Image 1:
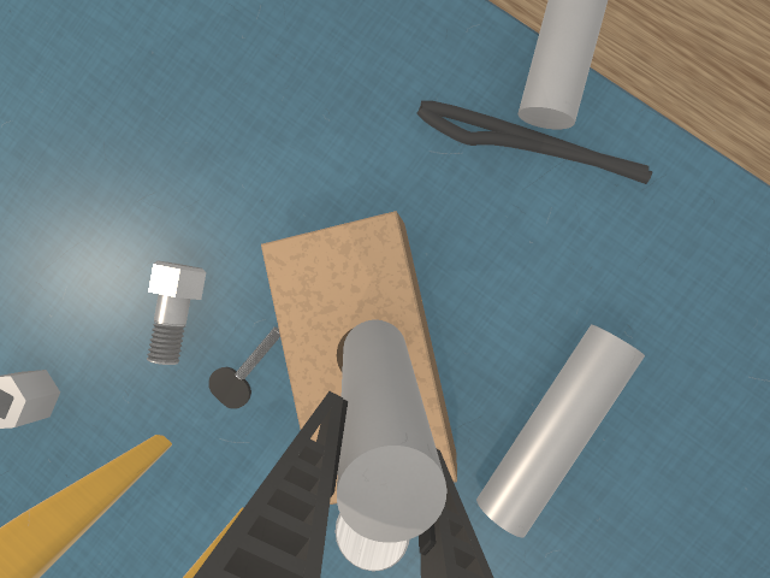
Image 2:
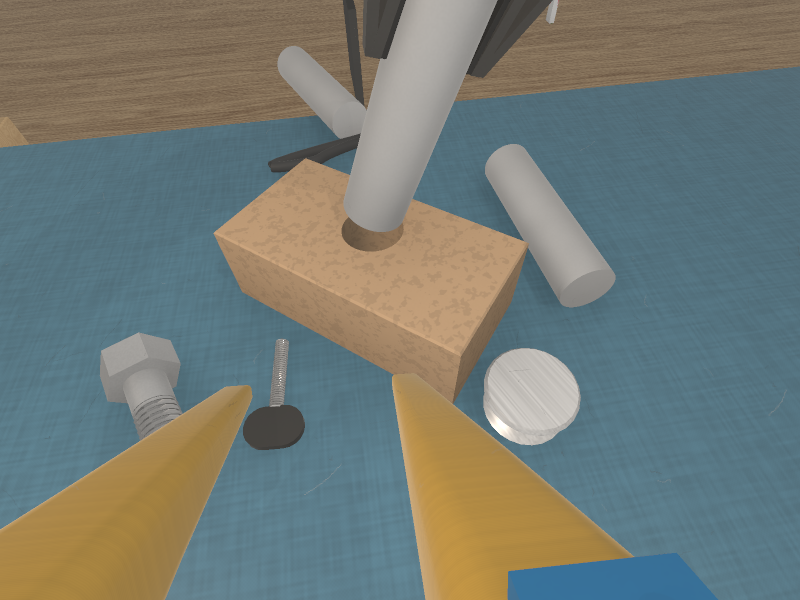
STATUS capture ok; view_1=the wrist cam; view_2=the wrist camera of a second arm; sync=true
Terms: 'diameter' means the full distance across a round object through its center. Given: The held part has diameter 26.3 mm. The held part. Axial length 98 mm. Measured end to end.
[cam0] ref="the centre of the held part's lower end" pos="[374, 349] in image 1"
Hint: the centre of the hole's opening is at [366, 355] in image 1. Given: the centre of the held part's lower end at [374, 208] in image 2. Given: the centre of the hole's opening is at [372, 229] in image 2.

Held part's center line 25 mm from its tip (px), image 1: [377, 373]
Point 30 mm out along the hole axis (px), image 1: [353, 364]
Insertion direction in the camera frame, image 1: [0.13, 0.01, 0.99]
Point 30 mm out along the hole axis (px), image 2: [366, 169]
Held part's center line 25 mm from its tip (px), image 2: [390, 160]
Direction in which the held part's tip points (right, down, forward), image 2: [-0.29, 0.54, 0.79]
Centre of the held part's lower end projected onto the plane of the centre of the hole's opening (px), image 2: [375, 220]
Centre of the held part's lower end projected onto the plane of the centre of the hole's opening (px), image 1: [377, 348]

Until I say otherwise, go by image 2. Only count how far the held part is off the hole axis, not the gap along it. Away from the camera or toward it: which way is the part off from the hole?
away

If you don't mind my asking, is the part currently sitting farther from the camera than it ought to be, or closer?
farther

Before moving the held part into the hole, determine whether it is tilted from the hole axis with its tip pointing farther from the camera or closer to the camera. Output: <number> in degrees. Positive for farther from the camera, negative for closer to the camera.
+5

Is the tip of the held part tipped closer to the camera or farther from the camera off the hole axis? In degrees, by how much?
5° farther

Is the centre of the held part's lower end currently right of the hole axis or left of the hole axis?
Right

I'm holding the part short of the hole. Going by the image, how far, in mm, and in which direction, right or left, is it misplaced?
1.5 mm, right

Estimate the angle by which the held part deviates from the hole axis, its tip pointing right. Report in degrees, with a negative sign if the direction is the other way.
-18

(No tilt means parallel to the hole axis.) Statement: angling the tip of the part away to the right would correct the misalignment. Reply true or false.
true

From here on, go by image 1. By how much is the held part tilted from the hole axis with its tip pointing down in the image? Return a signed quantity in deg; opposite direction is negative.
-15

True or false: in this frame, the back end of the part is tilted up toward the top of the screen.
False
